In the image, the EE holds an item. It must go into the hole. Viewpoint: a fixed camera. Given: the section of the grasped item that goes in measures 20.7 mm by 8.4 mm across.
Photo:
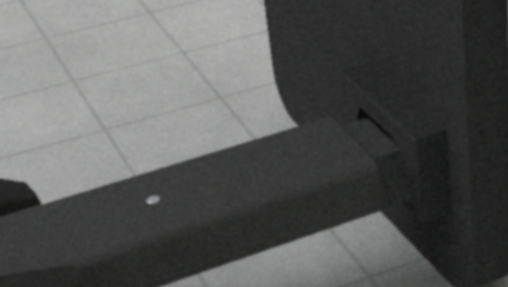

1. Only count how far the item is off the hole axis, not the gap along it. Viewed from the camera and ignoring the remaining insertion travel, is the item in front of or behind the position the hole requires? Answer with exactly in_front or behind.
in_front
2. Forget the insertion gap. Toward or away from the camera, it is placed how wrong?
Too much toward the camera
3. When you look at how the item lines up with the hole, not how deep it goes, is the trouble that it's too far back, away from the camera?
No
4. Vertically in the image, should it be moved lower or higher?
Higher
